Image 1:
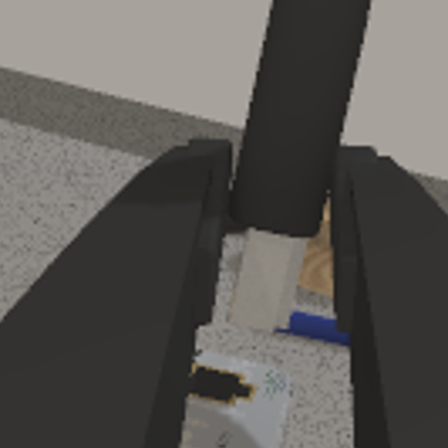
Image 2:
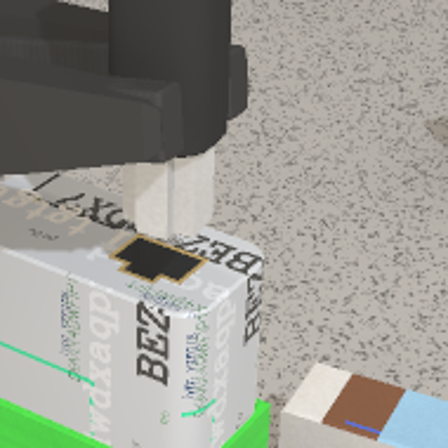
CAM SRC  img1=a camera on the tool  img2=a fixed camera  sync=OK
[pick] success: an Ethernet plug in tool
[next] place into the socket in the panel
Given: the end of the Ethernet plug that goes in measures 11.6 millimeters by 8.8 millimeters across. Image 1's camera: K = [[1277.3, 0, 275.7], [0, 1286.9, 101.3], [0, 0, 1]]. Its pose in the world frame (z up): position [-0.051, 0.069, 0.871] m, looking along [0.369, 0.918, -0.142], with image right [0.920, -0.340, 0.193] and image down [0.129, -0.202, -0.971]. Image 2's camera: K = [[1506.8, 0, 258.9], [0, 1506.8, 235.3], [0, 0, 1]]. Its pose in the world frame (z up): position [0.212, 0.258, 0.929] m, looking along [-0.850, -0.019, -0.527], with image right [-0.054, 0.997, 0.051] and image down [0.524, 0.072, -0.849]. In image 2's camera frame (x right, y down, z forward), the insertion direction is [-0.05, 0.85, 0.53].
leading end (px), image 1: (251, 317)
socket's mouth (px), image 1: (213, 384)
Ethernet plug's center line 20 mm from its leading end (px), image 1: (279, 188)
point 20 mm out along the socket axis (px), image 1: (238, 254)
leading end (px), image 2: (168, 219)
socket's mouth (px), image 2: (158, 258)
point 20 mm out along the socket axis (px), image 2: (160, 145)
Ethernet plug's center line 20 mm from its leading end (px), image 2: (169, 100)
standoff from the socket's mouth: 10 mm
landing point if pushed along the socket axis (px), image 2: (166, 275)
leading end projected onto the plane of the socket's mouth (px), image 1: (238, 380)
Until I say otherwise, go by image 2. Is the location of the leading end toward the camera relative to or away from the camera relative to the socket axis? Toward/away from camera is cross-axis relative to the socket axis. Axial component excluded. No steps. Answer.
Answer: toward
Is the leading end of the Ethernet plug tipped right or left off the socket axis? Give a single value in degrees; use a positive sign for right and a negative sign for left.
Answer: 1
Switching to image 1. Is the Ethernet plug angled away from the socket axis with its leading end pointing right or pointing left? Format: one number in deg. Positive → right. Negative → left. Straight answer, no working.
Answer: -1
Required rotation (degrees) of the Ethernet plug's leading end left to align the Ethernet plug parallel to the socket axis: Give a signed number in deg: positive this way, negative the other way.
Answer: -1
